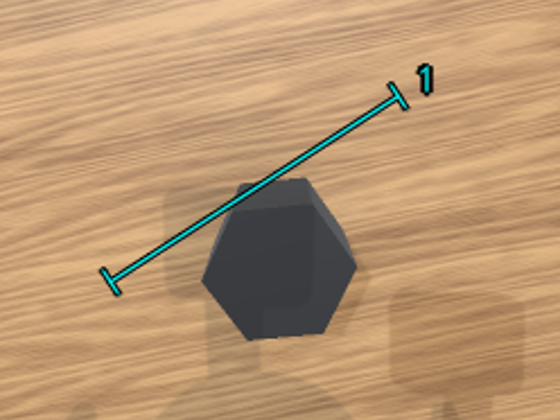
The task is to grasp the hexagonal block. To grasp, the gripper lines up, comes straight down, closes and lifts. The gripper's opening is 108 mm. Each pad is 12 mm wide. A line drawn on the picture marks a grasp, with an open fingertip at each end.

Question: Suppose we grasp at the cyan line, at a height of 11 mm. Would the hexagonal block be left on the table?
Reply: Yes
